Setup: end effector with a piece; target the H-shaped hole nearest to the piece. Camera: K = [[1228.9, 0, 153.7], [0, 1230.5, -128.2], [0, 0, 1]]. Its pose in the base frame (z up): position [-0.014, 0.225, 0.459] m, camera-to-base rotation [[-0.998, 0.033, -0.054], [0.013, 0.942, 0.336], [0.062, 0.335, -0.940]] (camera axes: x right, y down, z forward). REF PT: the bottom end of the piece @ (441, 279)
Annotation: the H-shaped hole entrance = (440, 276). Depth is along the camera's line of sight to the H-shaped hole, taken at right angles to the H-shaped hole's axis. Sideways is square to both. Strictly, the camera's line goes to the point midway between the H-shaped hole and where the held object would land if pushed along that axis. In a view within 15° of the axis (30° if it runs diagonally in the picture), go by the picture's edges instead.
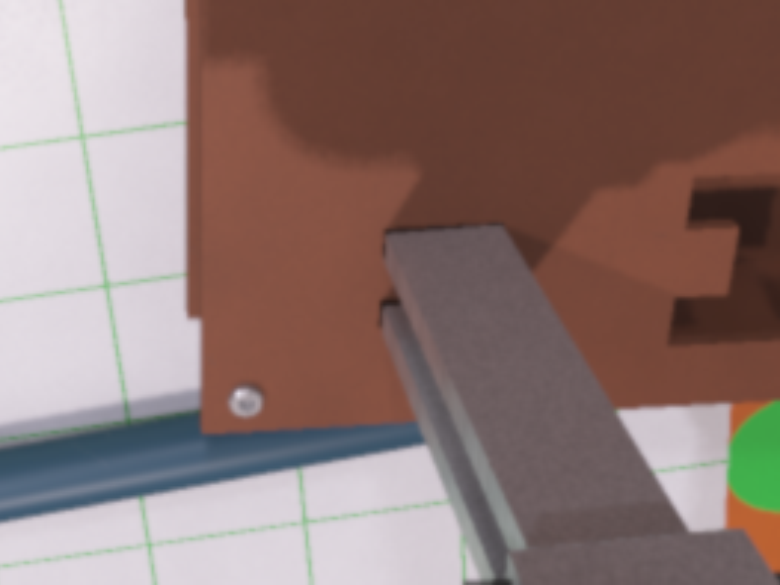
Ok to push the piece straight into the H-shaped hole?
Yes. It's lined up and straight, so slide it straight in.
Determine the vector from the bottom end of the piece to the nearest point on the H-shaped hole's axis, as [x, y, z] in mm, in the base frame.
[0.0, -0.1, 0.0]
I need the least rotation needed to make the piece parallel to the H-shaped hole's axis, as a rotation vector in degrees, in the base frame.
[-2, 1, 0]
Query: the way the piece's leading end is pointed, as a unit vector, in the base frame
[0.02, 0.03, -1.00]
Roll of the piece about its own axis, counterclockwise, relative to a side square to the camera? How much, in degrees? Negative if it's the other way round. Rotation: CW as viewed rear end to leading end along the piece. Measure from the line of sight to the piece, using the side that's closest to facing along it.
-24
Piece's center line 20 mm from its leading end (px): (499, 396)
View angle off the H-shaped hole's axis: 41 degrees
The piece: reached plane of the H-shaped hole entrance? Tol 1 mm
Yes
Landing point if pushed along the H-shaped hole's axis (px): (440, 277)
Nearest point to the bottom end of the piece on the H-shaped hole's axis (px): (441, 279)
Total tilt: 2 degrees
